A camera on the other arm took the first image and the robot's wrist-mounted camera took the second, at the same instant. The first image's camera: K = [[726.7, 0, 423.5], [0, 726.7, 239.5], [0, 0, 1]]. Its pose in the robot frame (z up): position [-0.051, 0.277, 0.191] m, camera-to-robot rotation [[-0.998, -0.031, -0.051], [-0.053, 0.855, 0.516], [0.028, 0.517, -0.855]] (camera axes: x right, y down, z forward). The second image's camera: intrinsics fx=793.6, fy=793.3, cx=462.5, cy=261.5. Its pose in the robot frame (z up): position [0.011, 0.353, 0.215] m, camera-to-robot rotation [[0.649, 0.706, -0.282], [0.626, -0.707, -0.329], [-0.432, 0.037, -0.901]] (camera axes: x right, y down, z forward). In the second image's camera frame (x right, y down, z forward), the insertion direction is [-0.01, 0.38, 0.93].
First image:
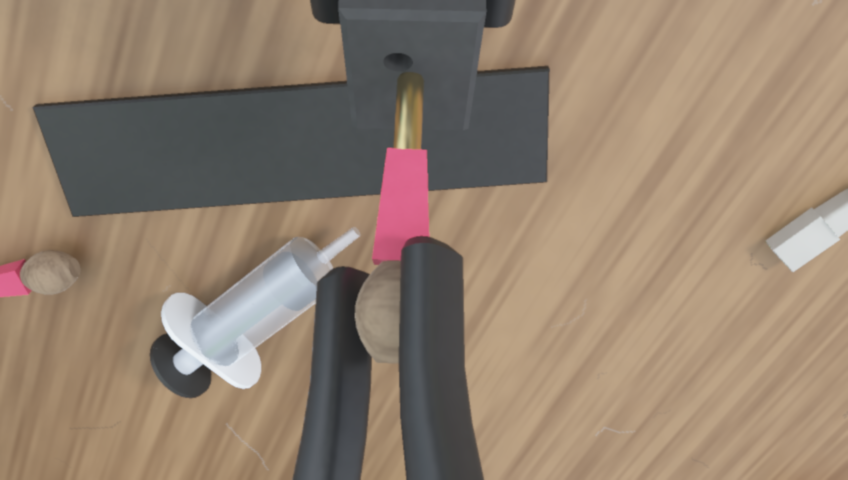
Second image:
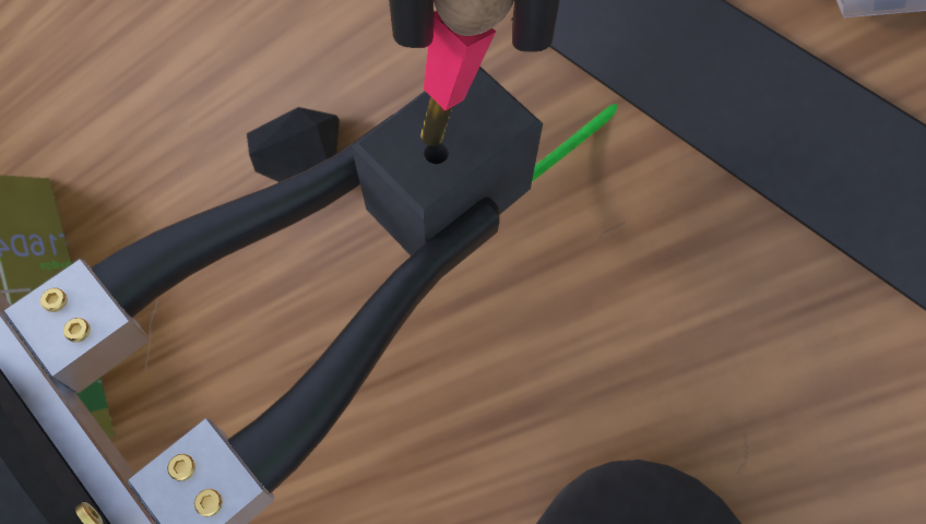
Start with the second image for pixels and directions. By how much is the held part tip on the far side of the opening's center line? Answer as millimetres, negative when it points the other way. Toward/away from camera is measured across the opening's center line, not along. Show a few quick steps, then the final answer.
The second image: tip at [431, 138], opening at [436, 153]
The first image: tip at [410, 76], opening at [397, 62]
Let g be the gap along the axis, d the offset away from the second image's camera, and s the offset to the right in the second image
s ≈ -0.9 mm
In the second image it looks 2.9 mm out along the axis: 0.5 g + 0.87 d = 2.9
In the first image it looks 2.1 mm out along the axis: 0.8 g + 0.37 d + 0.48 s = 2.1
Solving: g = 2.2 mm, d = 2.1 mm
=> 2.1
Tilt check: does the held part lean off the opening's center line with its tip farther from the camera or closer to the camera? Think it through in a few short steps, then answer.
Tip at [431, 138]
30 mm back along its center line: [463, 23]
If it were straight, that would be at [426, 41]
The difference has a component of 19.4 px farther from the camera
At about 5.03 px/mm, that's 19.4 / 5.03 = 3.9 mm
Its tail end leans asin(3.9 / 30) = 7° that way, so its tip points closer to the camera
=> closer
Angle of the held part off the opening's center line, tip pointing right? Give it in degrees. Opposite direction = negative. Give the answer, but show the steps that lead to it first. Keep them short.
Tip at [431, 138]
30 mm back along its center line: [463, 23]
If it were straight, that would be at [426, 41]
The difference has a component of 38.4 px right
At about 6.17 px/mm, that's 38.4 / 6.17 = 6.2 mm
Its tail end leans asin(6.2 / 30) = 12° that way, so its tip points left
=> -12
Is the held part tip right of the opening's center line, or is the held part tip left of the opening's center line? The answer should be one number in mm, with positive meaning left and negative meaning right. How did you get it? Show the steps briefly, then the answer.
Tip at [431, 138], opening at [436, 153]
Gap along the axis ≈ 2.3 mm
Pushed straight in, it lands at [431, 144]
Its miss has a component of 4.4 px left
Scale that way ≈ 5.06 px/mm
Offset = 4.4 / 5.06 = 0.9 mm
=> 0.9
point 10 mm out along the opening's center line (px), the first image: [396, 114]
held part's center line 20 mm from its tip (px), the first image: [404, 197]
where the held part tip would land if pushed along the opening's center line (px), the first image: [411, 64]
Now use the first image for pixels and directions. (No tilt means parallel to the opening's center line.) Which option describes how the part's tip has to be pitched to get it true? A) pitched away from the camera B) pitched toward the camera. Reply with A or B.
A
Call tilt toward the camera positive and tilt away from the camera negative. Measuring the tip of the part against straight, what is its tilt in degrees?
+14°
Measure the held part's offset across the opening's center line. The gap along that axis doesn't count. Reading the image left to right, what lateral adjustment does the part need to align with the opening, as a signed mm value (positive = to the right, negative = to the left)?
-2.1 mm
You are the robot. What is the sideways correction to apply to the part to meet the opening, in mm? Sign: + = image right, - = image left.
-2.1 mm
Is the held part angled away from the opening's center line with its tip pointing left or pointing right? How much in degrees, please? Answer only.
2° right
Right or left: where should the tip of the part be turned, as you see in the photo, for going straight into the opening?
left
